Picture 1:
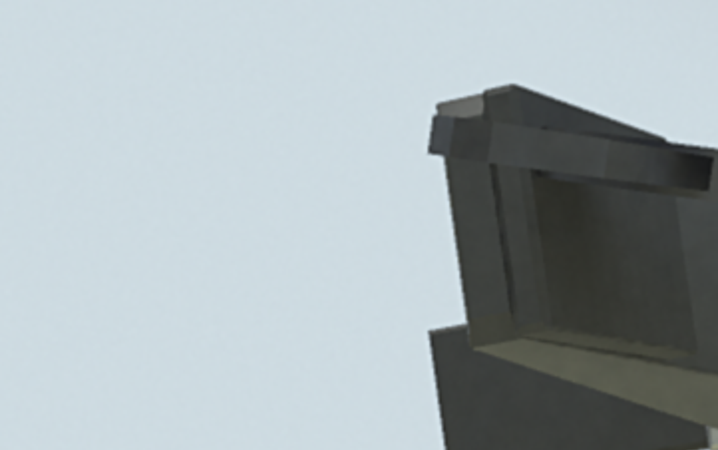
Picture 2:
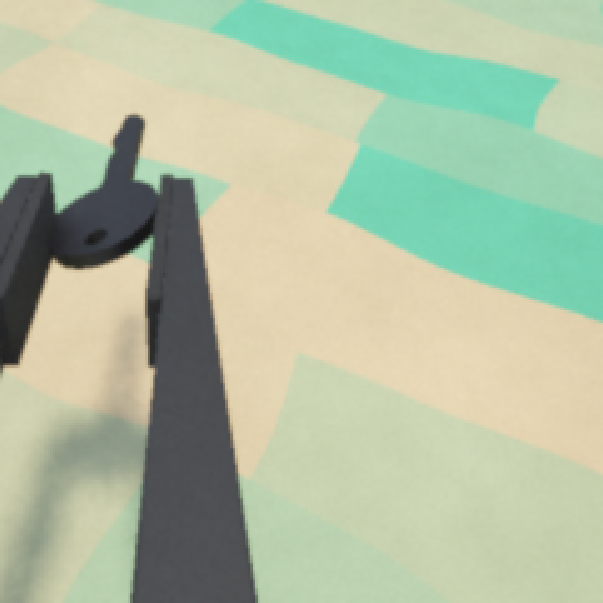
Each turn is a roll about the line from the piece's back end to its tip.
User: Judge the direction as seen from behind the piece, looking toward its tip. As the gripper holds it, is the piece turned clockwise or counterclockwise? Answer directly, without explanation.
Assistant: Counterclockwise
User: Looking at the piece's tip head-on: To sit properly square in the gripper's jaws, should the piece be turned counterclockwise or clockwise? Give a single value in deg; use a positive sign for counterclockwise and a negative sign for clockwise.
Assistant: +19
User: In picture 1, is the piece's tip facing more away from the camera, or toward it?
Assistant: Toward
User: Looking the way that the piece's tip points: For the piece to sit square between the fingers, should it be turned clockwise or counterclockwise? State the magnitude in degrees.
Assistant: Clockwise, 19°
